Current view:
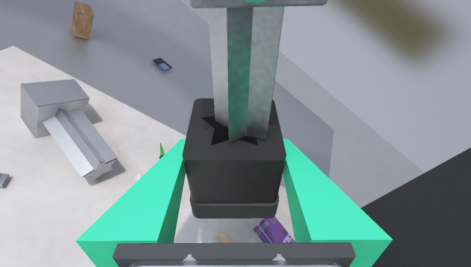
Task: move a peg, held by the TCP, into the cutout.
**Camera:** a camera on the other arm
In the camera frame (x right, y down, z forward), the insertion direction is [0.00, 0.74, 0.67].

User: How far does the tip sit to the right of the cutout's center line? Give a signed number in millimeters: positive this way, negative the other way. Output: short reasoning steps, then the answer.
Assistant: Tip at (244, 125), cutout at (234, 124)
Gap along the axis ≈ 0.2 mm
Pushed straight in, it lands at (244, 126)
Its miss has a component of 9.7 px to the right
Scale that way ≈ 1.54 px/mm
Offset = 9.7 / 1.54 = 6.3 mm
=> +6.3
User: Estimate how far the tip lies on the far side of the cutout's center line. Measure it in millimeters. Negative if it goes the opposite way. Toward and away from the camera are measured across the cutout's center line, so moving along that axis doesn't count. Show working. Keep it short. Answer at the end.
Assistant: Tip at (244, 125), cutout at (234, 124)
Gap along the axis ≈ 0.2 mm
Pushed straight in, it lands at (244, 126)
Its miss has a component of 1.5 px nearer to the camera
Scale that way ≈ 0.99 px/mm
Offset = 1.5 / 0.99 = 1.5 mm
=> -1.5
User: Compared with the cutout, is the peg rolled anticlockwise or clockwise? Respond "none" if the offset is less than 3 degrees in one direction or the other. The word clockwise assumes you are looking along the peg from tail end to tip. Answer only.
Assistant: anticlockwise
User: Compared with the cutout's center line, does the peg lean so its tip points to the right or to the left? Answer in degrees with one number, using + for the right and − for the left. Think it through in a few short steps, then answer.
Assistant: Tip at (244, 125)
50 mm back along its center line: (247, 49)
If it were straight, that would be at (246, 49)
The difference has a component of 0.5 px to the right
At about 1.99 px/mm, that's 0.5 / 1.99 = 0.3 mm
Its tail end leans asin(0.3 / 50) = 0° that way
=> 0
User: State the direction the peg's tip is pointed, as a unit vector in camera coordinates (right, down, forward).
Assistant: [-0.01, 0.74, 0.67]
